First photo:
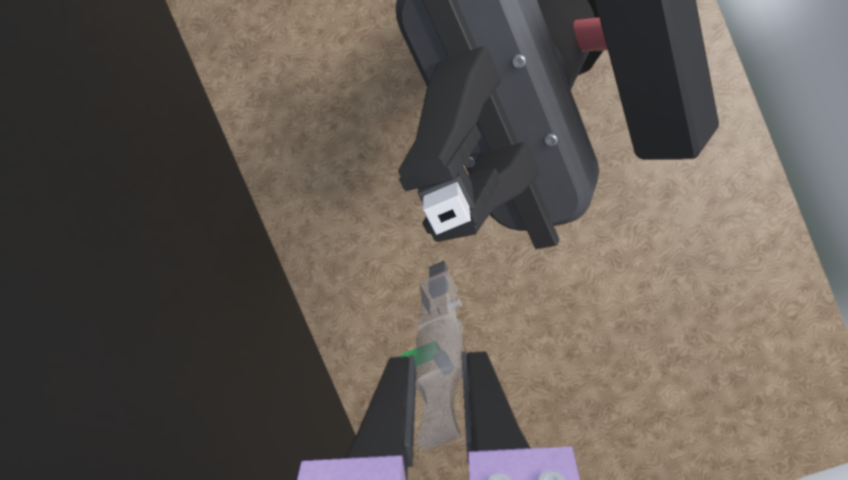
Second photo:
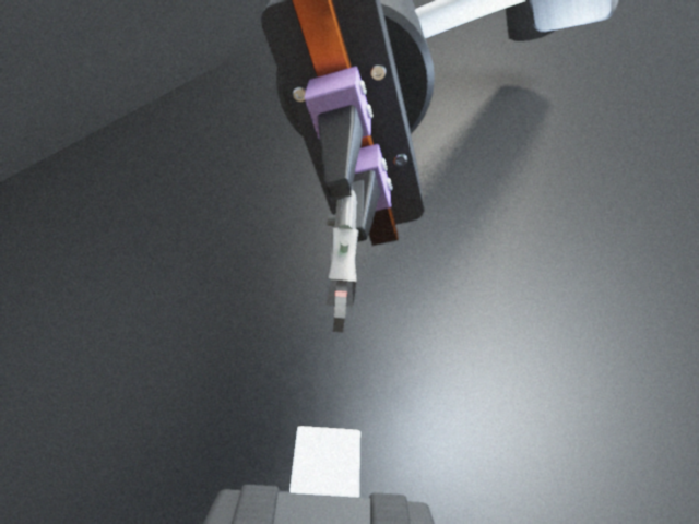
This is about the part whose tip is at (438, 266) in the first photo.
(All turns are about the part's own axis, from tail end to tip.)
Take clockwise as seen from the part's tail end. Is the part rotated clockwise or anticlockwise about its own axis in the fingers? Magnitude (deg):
Anticlockwise, 21°
